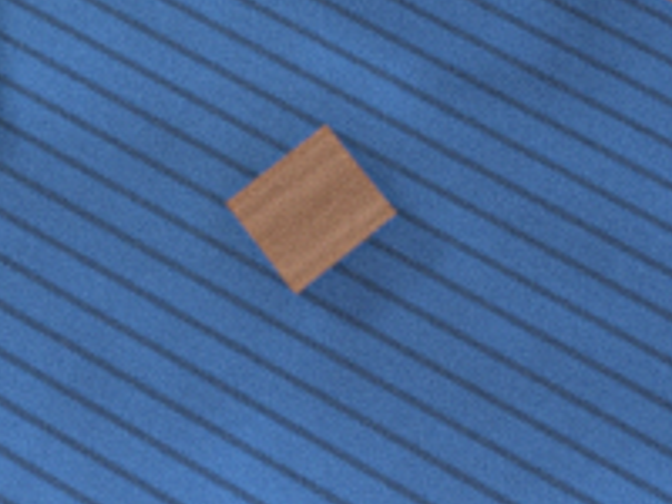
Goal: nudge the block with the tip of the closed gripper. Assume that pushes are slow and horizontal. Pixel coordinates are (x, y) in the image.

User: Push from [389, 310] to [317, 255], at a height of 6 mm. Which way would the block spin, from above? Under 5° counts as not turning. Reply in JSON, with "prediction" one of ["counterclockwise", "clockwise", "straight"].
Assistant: {"prediction": "clockwise"}
